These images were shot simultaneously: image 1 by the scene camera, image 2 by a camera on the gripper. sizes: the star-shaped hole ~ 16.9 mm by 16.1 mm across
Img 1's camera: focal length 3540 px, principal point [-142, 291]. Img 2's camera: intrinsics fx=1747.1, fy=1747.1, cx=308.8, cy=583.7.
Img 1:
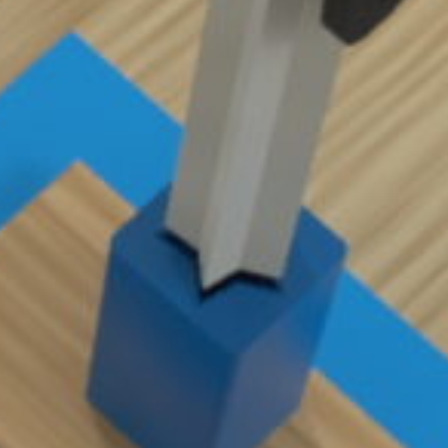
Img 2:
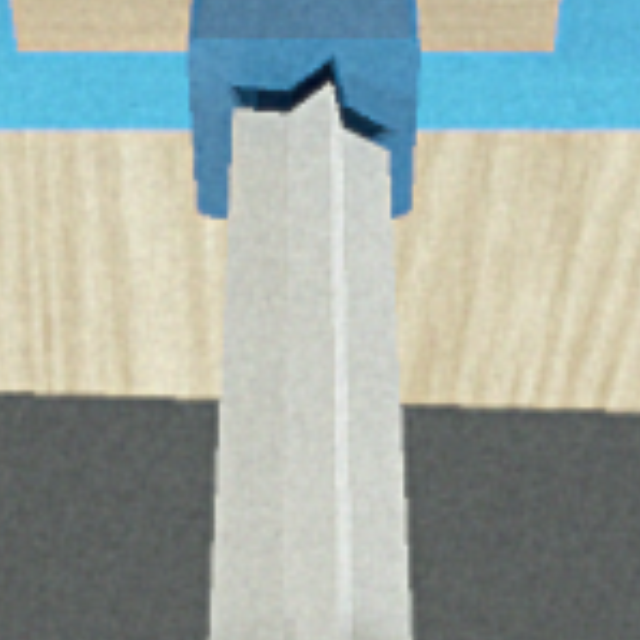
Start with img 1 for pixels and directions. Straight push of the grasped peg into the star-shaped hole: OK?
Yes. It's lined up and straight, so push it straight in.
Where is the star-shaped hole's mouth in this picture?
[228, 245]
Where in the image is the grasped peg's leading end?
[230, 238]
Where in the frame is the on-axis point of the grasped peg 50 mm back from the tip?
[274, 52]
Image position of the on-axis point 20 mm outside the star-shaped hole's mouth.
[245, 176]
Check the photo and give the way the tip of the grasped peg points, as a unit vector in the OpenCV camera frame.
[-0.01, 0.42, 0.91]
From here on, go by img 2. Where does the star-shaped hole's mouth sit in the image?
[303, 132]
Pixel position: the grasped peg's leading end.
[303, 145]
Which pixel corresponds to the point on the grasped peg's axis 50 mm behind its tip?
[302, 510]
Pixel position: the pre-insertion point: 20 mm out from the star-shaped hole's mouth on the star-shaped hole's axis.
[303, 259]
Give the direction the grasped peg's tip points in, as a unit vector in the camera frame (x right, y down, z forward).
[0.00, -0.77, 0.63]
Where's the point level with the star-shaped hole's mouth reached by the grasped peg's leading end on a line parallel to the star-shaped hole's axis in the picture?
[303, 132]
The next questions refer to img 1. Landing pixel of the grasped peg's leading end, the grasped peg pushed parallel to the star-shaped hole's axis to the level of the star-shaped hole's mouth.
[228, 245]
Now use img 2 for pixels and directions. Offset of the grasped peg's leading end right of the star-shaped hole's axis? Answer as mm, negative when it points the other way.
0.0
